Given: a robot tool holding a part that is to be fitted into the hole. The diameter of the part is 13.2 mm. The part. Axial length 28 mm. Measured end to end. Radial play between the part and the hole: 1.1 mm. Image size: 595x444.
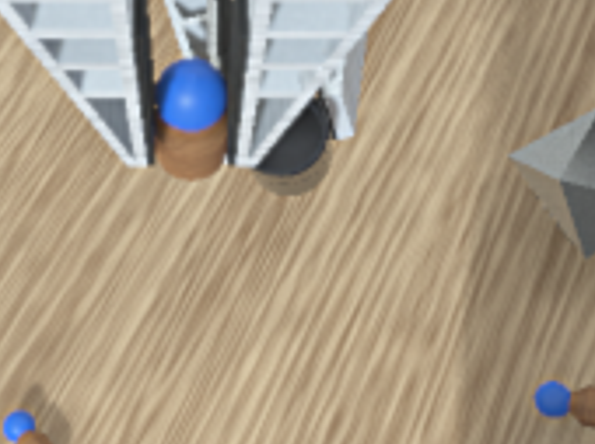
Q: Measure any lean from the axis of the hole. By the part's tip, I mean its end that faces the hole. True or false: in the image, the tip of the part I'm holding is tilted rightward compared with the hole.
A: False
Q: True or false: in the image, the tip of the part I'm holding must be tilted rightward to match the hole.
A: True
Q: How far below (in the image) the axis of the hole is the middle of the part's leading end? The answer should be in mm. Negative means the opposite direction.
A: 3.9
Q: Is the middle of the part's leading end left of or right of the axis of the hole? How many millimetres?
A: 16.1 mm left
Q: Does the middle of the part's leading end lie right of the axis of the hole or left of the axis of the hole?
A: left
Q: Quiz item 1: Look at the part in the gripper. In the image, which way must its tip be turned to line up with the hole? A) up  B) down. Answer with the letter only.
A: A
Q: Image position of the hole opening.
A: (280, 129)
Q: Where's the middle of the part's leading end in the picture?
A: (191, 148)
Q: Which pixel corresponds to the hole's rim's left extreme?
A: (239, 130)
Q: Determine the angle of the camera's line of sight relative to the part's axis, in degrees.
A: 23
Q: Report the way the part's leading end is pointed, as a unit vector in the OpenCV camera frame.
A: [-0.03, 0.34, 0.94]
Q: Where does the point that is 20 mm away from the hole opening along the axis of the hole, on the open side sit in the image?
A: (271, 103)
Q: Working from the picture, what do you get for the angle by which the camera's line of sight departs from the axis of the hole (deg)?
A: 13
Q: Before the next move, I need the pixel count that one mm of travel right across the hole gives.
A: 5.4
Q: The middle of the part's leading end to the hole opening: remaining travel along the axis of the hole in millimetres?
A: Hard to tell when looking along the axis: roughly 0 to 18 mm. A look from the side would help.
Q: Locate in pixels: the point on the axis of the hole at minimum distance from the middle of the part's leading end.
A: (279, 125)
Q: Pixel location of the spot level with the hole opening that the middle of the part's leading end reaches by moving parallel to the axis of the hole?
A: (194, 152)
